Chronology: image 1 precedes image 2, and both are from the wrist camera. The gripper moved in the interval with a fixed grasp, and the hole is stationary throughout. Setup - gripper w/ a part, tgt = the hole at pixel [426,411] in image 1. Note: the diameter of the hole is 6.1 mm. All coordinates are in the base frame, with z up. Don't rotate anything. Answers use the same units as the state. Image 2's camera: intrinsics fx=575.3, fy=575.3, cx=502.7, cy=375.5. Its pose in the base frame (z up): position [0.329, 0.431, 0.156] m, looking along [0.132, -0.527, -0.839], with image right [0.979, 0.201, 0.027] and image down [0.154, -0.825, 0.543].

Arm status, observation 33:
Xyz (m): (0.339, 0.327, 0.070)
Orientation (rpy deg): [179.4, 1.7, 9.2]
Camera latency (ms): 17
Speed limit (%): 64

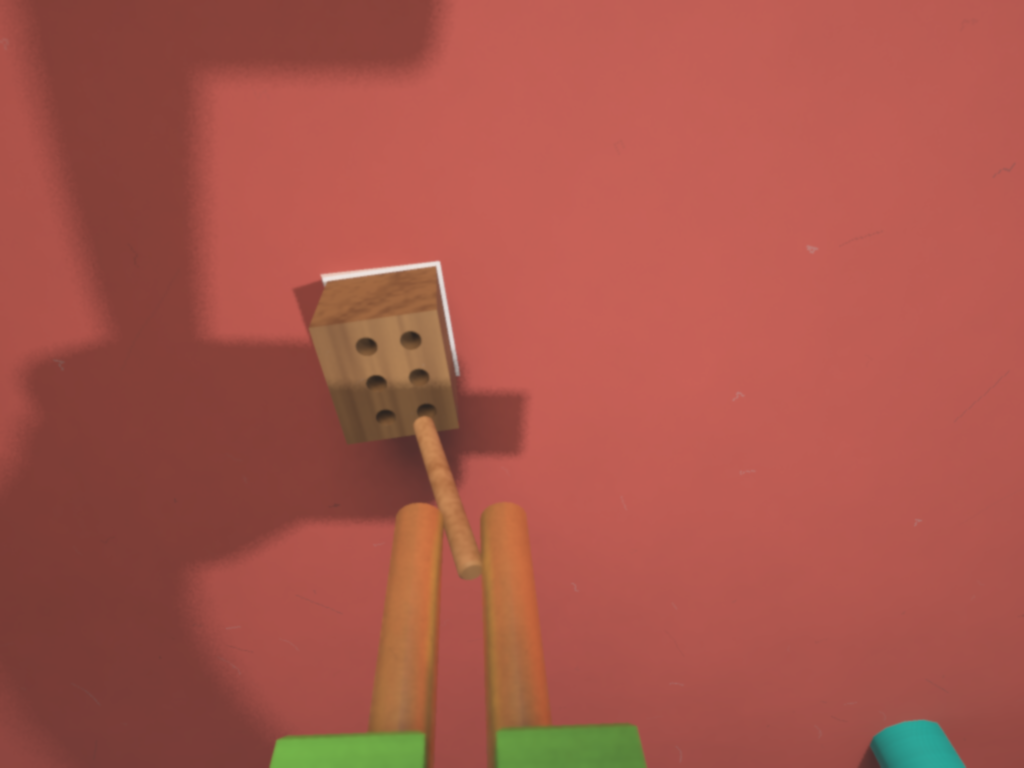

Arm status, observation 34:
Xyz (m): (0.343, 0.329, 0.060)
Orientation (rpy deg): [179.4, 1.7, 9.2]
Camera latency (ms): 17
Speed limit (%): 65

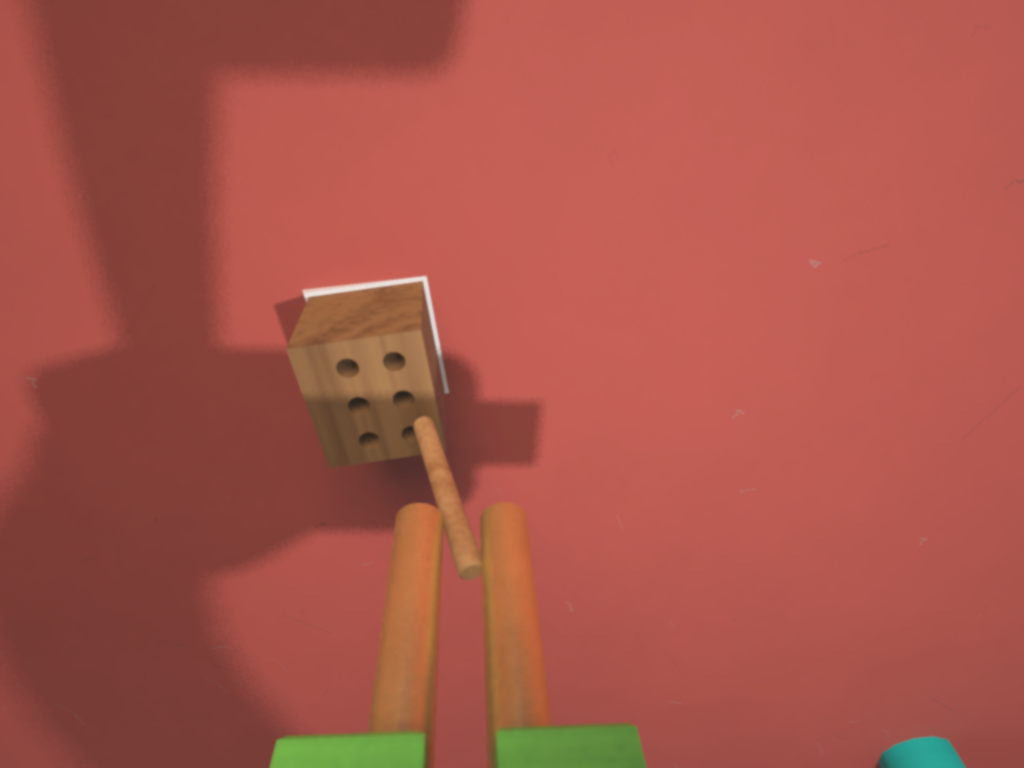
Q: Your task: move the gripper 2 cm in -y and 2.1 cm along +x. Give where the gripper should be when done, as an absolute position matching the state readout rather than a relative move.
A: (0.364, 0.309, 0.060)
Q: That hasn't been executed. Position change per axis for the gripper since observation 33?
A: (0.004, 0.002, -0.010)
